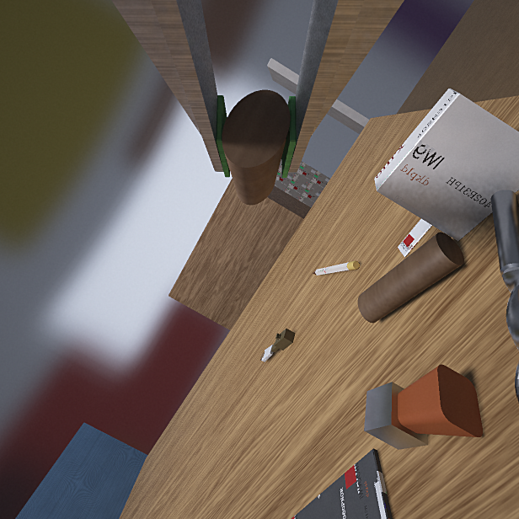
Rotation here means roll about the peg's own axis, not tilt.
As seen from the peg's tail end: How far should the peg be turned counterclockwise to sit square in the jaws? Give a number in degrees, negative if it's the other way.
29.5
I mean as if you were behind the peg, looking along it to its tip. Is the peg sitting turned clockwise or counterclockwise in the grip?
clockwise
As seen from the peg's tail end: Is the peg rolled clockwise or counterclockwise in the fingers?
clockwise
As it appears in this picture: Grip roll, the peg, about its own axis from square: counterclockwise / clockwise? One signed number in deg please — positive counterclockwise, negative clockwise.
-29.5
